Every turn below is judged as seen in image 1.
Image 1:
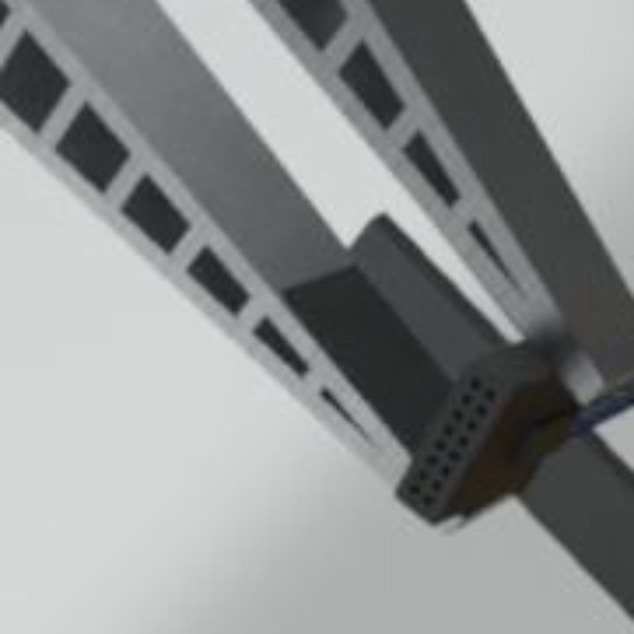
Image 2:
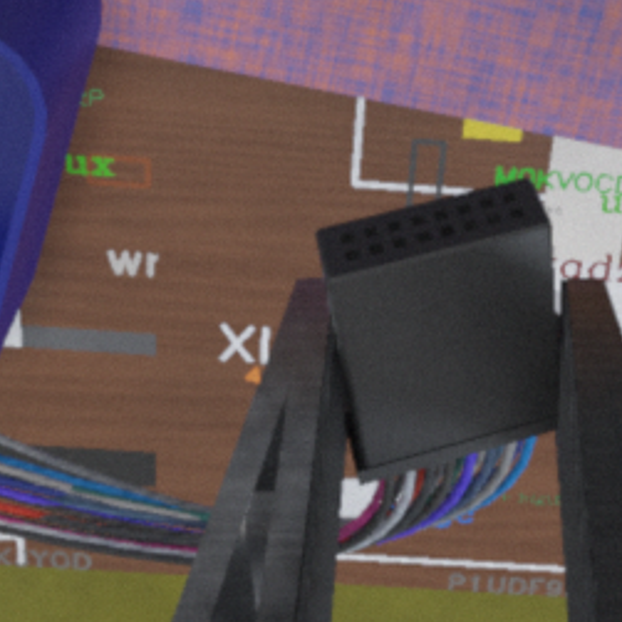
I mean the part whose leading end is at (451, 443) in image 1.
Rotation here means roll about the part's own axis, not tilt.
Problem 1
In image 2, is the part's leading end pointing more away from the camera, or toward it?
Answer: Toward

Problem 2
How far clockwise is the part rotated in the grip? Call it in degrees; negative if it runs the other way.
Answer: -15
